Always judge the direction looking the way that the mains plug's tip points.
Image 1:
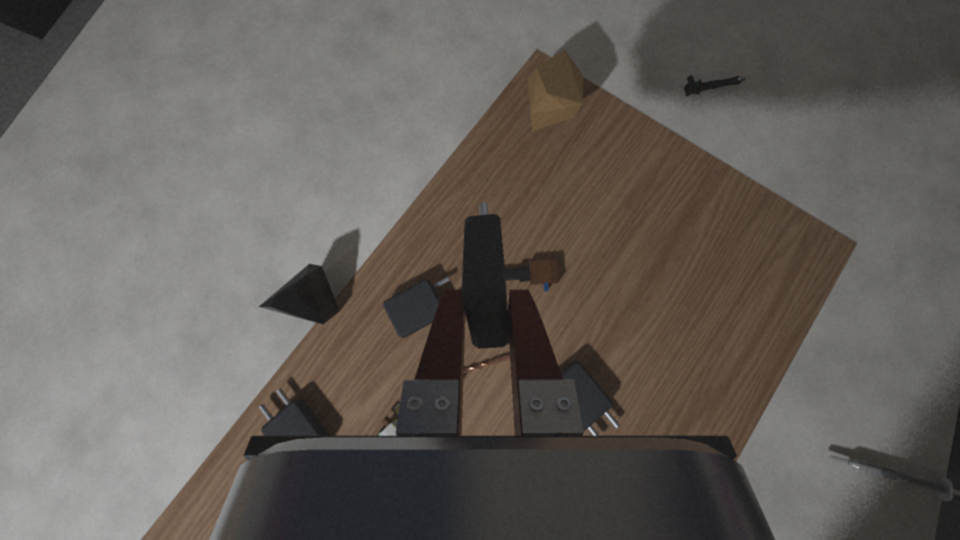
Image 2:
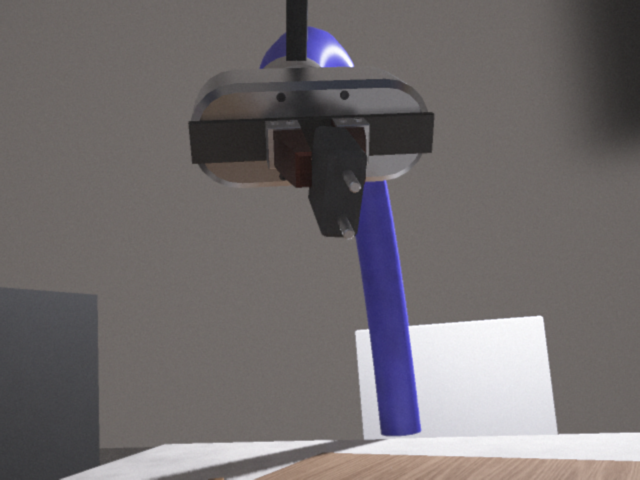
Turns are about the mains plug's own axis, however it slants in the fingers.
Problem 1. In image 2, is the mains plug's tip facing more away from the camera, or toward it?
toward
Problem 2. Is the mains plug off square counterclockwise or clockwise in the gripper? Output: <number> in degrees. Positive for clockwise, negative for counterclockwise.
-6
